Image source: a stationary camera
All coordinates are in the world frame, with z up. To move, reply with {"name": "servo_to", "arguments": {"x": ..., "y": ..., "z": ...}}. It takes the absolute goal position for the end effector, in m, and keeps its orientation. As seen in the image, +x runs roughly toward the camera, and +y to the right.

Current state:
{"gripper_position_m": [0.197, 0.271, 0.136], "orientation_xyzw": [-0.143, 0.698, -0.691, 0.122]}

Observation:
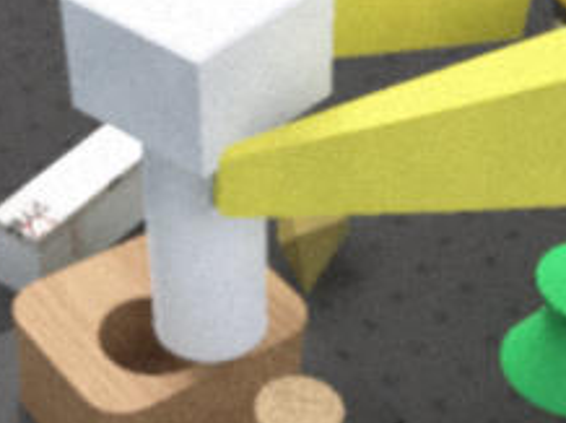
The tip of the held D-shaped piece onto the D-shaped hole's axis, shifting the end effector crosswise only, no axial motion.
{"name": "servo_to", "arguments": {"x": 0.196, "y": 0.256, "z": 0.136}}
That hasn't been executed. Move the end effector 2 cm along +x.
{"name": "servo_to", "arguments": {"x": 0.217, "y": 0.271, "z": 0.136}}
